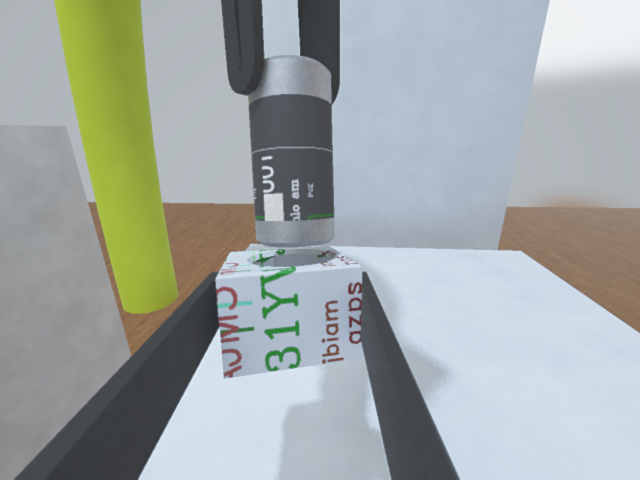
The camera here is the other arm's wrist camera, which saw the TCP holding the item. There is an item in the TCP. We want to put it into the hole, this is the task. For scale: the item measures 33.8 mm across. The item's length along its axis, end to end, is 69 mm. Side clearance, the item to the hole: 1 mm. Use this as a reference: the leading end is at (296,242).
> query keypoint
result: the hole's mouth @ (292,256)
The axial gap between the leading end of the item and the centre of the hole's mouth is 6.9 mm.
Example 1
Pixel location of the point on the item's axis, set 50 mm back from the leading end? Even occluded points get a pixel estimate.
(291,122)
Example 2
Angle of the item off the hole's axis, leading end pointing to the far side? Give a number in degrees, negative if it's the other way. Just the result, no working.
0
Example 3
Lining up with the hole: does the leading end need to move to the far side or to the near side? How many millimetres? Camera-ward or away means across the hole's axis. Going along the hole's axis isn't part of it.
Unclear from this view: somewhere between 1.0 mm to the far side and 11.0 mm to the far side. I'd look again from closer, or from another side.
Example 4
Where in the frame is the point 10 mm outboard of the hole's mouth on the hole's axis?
(291,234)
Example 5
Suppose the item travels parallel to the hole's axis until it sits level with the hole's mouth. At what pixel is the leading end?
(296,257)
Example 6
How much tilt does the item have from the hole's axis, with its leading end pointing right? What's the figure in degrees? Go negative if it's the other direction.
0
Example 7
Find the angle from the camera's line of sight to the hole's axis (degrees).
79°
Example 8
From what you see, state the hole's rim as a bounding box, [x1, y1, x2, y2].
[251, 249, 332, 265]
